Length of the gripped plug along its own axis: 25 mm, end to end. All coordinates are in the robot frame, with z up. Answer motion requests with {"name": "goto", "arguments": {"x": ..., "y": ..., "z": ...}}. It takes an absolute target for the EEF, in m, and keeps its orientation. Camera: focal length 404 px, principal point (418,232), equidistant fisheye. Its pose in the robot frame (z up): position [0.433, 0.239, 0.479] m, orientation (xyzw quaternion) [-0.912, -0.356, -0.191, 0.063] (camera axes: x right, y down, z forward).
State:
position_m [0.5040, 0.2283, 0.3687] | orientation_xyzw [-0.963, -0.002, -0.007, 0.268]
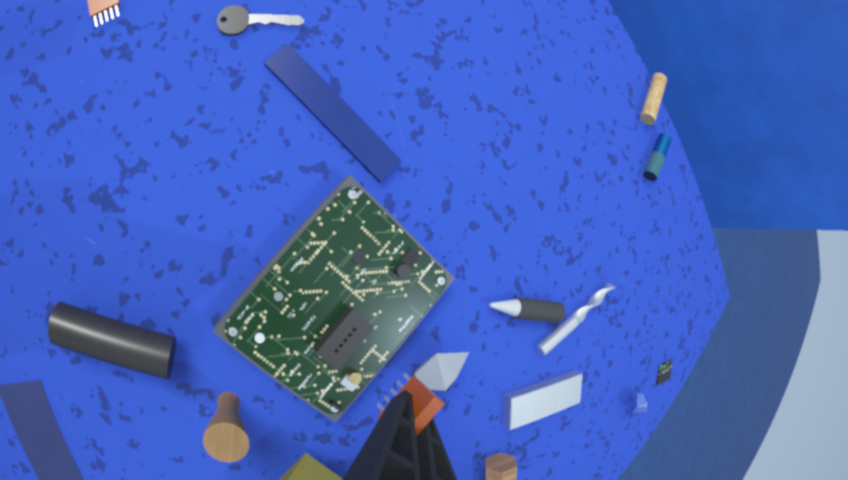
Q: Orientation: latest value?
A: [-0.963, -0.002, -0.007, 0.268]
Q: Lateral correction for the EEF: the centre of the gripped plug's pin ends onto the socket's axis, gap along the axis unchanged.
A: {"name": "goto", "arguments": {"x": 0.5037, "y": 0.2275, "z": 0.3687}}
